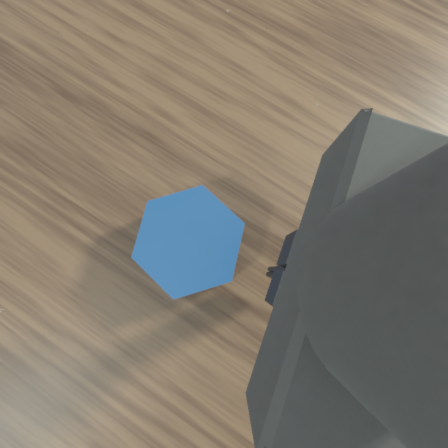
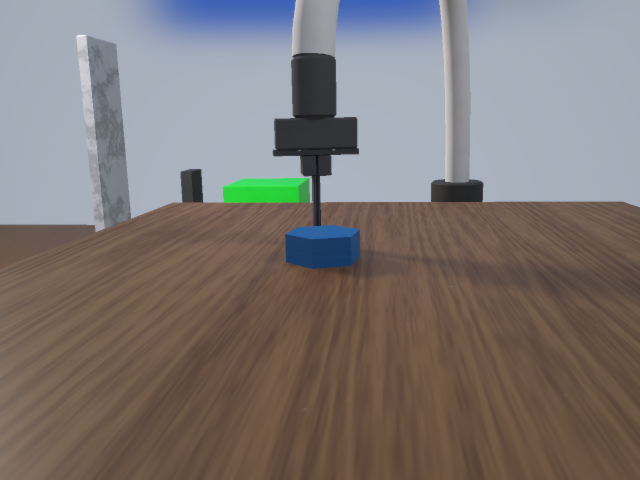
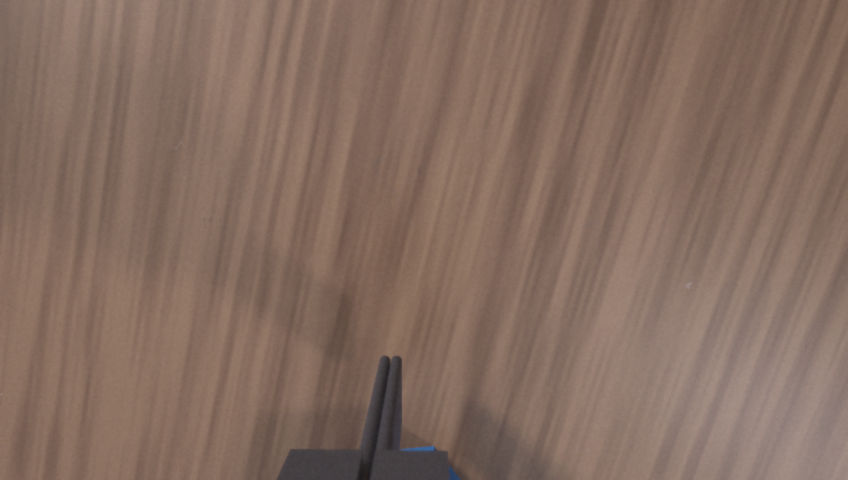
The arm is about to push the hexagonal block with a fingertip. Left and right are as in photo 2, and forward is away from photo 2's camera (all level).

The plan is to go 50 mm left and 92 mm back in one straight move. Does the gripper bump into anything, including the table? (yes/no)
yes
